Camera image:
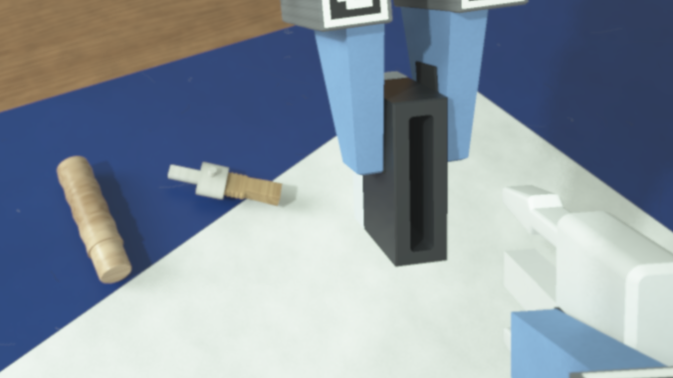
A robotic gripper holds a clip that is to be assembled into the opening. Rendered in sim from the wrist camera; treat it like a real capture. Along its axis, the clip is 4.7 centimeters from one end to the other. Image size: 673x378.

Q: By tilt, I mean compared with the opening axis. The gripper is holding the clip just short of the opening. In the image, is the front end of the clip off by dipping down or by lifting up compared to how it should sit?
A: down
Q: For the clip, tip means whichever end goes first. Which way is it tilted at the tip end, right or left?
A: right
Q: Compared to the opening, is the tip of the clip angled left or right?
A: Right.
